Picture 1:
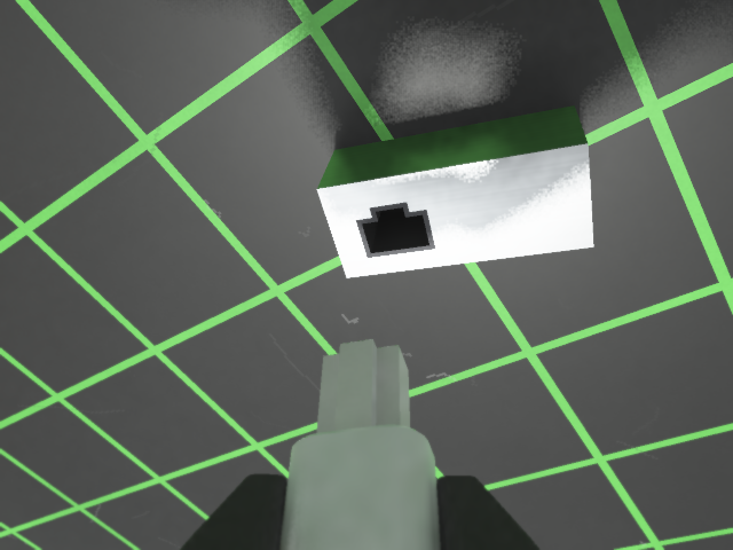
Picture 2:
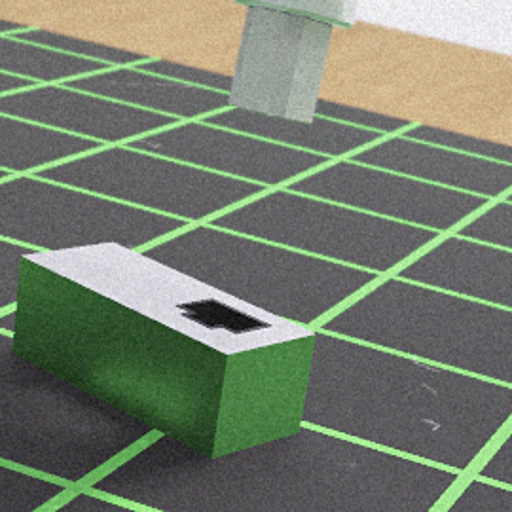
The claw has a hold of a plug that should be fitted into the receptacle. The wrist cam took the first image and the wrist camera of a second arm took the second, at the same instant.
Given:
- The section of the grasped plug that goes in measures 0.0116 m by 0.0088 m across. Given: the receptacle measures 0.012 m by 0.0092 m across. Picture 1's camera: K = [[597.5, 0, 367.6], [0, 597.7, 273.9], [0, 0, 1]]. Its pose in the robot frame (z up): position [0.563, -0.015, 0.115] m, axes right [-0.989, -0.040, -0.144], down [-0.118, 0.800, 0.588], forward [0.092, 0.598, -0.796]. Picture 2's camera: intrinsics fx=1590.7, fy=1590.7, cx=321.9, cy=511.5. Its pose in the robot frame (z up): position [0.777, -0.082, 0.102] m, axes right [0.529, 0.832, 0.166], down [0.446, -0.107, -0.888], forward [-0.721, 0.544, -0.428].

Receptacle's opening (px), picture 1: (395, 234)
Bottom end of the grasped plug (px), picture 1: (366, 362)
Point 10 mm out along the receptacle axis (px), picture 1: (389, 264)
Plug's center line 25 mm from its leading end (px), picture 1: (362, 528)
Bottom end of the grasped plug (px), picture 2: (269, 115)
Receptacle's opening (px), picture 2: (223, 315)
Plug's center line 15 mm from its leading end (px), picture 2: (290, 15)
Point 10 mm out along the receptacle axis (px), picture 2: (232, 256)
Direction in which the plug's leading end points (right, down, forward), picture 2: [-0.22, 0.94, 0.24]
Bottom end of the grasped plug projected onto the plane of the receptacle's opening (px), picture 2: (238, 317)
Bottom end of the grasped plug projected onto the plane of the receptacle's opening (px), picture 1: (390, 244)
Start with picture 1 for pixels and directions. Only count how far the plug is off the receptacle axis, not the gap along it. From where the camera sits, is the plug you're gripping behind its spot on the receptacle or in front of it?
Behind
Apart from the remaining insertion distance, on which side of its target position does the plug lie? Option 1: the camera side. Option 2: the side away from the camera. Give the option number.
2
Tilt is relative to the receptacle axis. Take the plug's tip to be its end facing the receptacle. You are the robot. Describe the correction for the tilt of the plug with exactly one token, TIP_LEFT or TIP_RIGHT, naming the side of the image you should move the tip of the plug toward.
TIP_RIGHT
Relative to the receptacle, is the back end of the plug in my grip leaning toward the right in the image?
Yes
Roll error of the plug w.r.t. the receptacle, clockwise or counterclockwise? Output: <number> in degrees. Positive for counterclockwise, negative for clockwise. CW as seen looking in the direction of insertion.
0
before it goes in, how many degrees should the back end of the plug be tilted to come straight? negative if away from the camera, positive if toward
+8°
